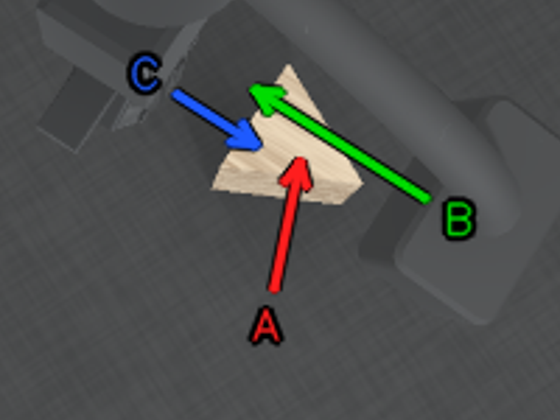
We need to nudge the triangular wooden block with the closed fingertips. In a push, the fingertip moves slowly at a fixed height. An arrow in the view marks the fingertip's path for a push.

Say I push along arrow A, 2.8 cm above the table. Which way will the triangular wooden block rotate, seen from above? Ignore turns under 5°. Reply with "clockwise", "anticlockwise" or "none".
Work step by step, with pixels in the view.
The push goes from (274, 288) to (300, 162).
In the view, it goes mostly up.
The center of mass is at (282, 150). Projected to the push's height, it's at (284, 146).
The push's line passes right of the center of mass.
Pushing up, right of the center of mass, turns it counterclockwise.
Answer: anticlockwise
